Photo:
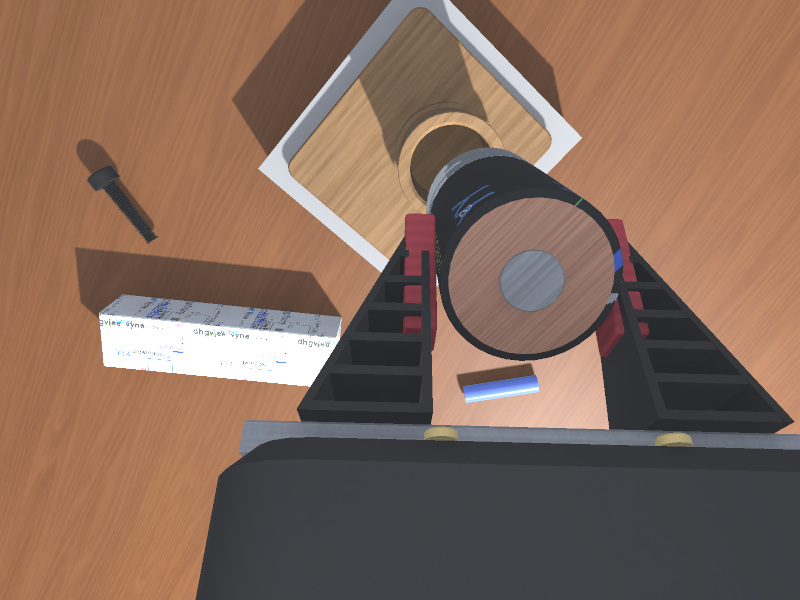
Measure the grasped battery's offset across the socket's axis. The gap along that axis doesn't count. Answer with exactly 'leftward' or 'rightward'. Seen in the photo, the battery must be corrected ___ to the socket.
leftward
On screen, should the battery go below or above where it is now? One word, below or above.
below
